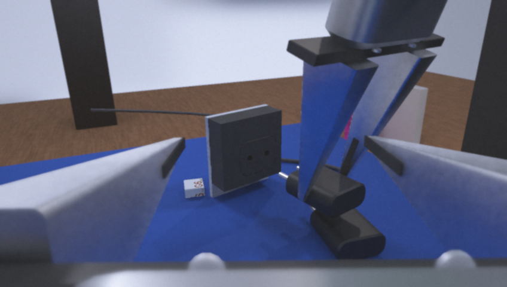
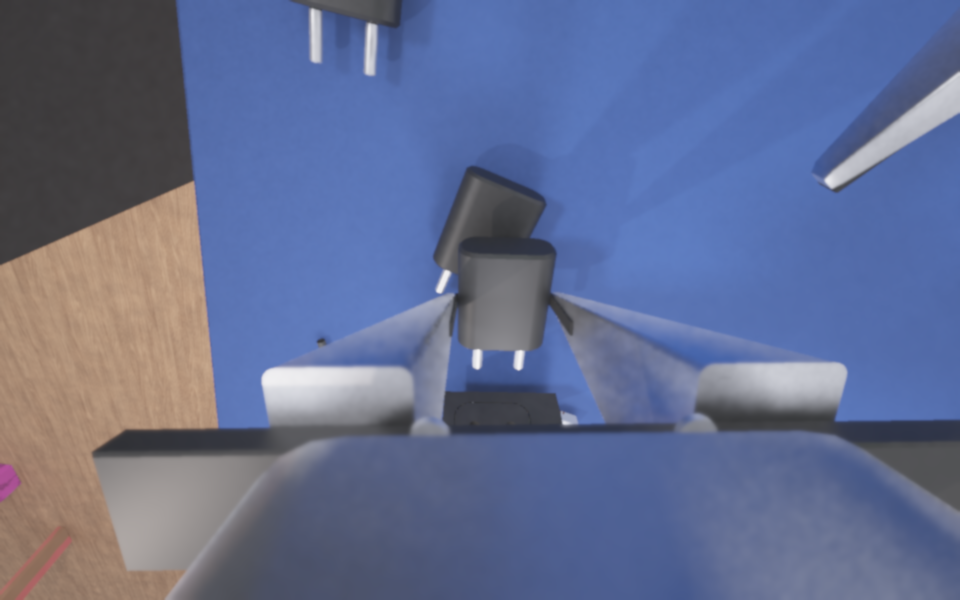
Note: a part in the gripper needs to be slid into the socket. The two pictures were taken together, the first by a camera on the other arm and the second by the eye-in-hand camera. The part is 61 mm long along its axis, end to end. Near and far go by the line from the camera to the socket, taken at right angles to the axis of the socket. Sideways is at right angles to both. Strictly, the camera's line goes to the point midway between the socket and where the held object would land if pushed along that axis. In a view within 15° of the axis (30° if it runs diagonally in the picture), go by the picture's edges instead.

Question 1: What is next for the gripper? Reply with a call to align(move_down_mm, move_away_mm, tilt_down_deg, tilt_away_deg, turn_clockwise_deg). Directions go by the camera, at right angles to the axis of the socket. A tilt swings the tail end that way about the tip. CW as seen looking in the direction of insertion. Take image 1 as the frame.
align(0.0, 0.0, 0, 0, 0)
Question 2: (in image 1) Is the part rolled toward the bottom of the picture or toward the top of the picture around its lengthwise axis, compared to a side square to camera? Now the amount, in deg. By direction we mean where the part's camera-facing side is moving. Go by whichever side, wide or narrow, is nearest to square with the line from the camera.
35 degrees down
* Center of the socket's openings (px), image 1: (258, 155)
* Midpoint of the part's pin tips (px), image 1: (289, 171)
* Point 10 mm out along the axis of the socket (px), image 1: (265, 159)
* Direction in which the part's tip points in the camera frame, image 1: [-0.59, -0.28, 0.76]
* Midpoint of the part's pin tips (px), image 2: (497, 366)
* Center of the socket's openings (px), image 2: (492, 425)
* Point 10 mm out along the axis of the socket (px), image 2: (493, 412)
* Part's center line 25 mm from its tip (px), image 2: (501, 322)
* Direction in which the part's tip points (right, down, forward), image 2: [-0.04, 0.85, 0.53]
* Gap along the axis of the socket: 40.6 mm
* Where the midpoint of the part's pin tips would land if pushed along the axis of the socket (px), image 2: (492, 425)
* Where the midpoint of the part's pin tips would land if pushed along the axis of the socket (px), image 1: (258, 155)
